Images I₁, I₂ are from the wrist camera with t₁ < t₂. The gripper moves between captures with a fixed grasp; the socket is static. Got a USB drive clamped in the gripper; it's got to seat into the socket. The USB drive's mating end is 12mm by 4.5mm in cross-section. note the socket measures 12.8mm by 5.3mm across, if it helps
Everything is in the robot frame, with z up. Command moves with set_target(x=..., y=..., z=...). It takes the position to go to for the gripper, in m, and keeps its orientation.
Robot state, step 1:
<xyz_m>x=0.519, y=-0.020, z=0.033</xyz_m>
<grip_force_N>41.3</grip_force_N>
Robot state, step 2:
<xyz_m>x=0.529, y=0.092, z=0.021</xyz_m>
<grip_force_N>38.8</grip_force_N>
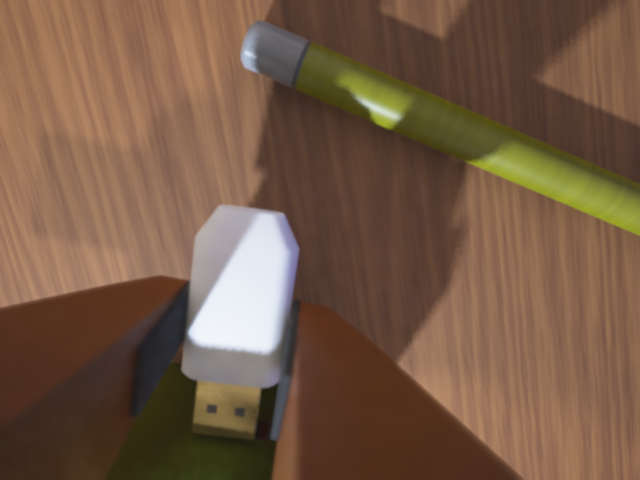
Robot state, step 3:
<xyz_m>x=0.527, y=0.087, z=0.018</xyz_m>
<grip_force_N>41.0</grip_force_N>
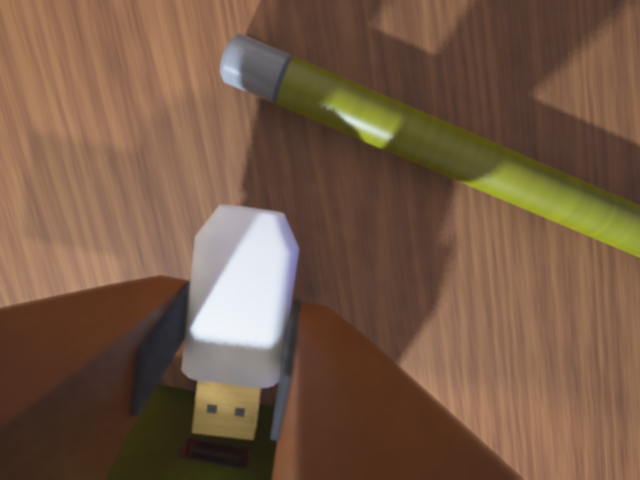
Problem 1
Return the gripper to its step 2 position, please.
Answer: set_target(x=0.529, y=0.092, z=0.021)
